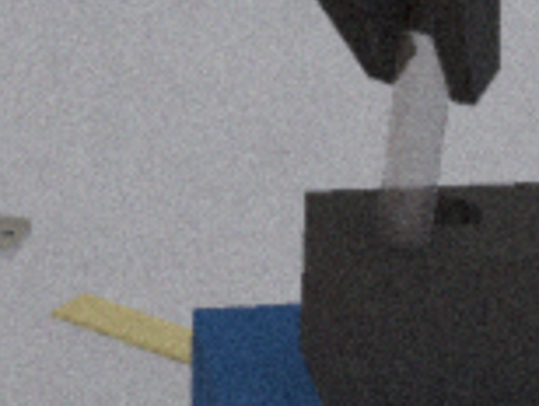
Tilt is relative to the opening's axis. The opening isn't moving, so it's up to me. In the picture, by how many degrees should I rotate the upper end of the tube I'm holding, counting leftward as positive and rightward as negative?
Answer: 3°

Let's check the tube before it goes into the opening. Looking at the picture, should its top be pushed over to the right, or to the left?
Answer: Left

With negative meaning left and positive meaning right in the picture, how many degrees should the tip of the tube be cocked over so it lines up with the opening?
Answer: 3°

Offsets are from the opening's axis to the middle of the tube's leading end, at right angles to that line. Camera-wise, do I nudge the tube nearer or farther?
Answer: farther

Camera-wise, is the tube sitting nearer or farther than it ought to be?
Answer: nearer

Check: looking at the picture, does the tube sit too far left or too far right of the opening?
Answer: Too far left
